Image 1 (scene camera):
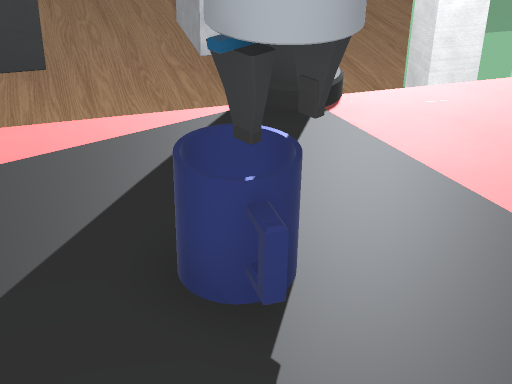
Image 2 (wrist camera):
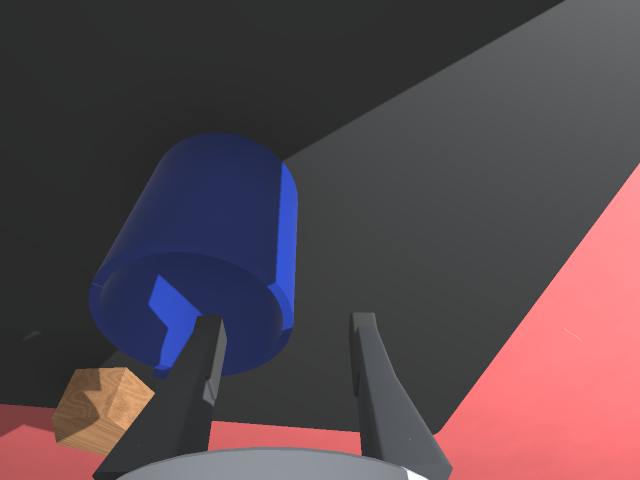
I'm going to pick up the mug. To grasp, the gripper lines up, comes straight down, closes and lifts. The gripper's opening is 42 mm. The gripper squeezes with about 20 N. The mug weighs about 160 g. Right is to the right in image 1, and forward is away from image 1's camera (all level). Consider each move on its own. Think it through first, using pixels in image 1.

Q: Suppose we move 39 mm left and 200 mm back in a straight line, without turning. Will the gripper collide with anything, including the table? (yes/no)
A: Path of the gripper's tip: [280, 125] to [177, 380]
Height above the table: 79 mm to 79 mm
Nothing is in the way.
Answer: no

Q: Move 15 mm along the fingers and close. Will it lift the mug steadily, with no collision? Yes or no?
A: Open fingertips: [252, 161] and [304, 139]
Their height above the table: 64 mm
Way in: clear.
The fingers overlap it by 11 mm from their tips.
Width at the pads: 4 mm
Once gripped, the pads press on it head-on.
Weight: about 160 g
Center of mass: [240, 225], 36 mm horizontally from the middle of where it's gripped
The pads can hold that.
Answer: Yes

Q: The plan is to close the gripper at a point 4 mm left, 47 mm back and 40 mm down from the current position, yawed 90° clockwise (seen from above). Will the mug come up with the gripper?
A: Open fingertips: [245, 218] and [302, 249]
Their height above the table: 39 mm
Way in: clear.
The fingers overlap it by 36 mm from their tips.
Width at the pads: 13 mm
Once gripped, the pads press on it about 10° from head-on.
Weight: about 160 g
Center of mass: [240, 225], 27 mm horizontally from the middle of where it's gripped
The pads can hold that.
Answer: Yes

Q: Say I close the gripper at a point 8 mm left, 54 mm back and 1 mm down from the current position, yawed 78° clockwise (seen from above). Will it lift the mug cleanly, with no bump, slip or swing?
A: Open fingertips: [231, 161] and [303, 184]
Their height above the table: 79 mm
Way in: clear.
Between the pads: nothing. They close 3 mm short of it.
Answer: No

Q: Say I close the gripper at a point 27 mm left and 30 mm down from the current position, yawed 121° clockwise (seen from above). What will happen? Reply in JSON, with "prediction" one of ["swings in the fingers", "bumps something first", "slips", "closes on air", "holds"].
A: Open fingertips: [223, 157] and [238, 191]
Their height above the table: 50 mm
Way in: clear.
The fingers overlap it by 26 mm from their tips.
Width at the pads: 4 mm
Once gripped, the pads press on it about 10° from head-on.
Weight: about 160 g
Center of mass: [240, 225], 38 mm horizontally from the middle of where it's gripped
The pads can hold that.
Answer: {"prediction": "holds"}
